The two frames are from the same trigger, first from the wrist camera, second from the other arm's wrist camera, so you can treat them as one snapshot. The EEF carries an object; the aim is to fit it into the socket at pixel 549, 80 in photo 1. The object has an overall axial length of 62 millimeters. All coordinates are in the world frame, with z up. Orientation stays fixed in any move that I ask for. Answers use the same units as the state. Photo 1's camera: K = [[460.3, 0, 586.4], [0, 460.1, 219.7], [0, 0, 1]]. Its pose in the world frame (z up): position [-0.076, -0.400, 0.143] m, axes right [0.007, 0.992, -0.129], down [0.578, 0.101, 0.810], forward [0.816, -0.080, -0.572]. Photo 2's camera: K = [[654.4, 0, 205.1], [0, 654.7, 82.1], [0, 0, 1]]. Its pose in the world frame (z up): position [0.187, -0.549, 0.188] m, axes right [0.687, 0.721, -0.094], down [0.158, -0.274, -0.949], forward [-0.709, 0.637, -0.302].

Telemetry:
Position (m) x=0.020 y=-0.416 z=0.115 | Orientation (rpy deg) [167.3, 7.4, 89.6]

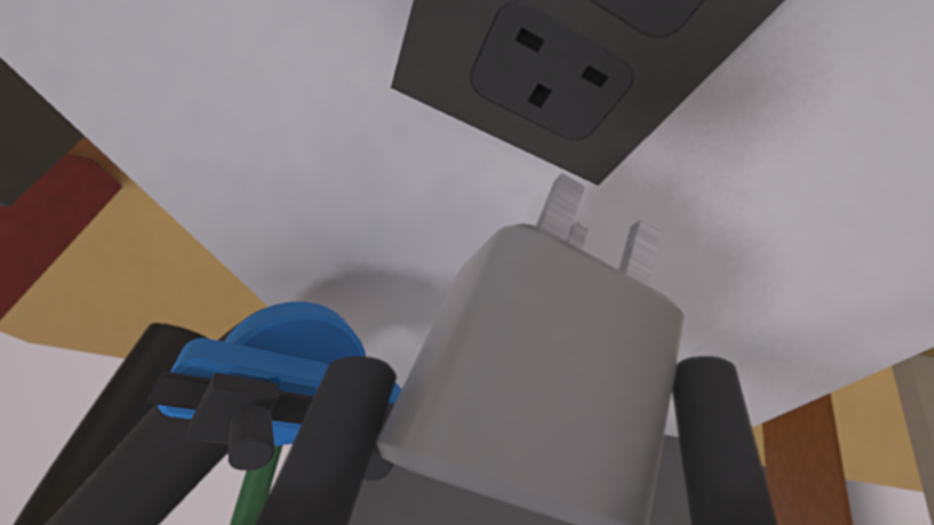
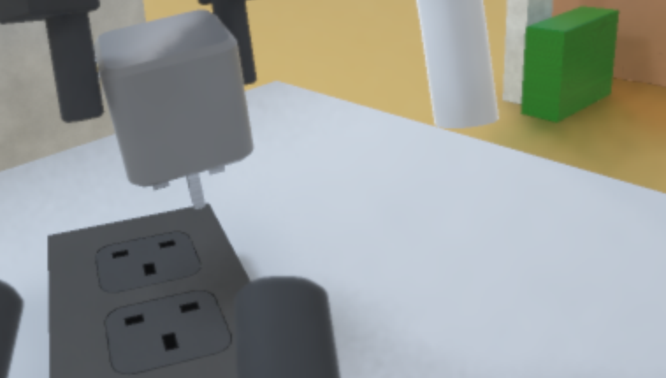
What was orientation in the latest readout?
[167.3, 7.4, 89.6]

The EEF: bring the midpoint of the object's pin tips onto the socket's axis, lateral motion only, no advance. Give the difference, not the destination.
x=-0.002 y=-0.019 z=0.000

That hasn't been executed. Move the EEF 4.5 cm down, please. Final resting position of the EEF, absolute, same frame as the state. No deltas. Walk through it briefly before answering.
Now at x=0.020 y=-0.416 z=0.115
Move by x=0.000 y=0.000 z=-0.045
x: 0.020 + 0.000 = 0.020
y: -0.416 + 0.000 = -0.416
z: 0.115 - 0.045 = 0.070
Answer: x=0.020 y=-0.416 z=0.070
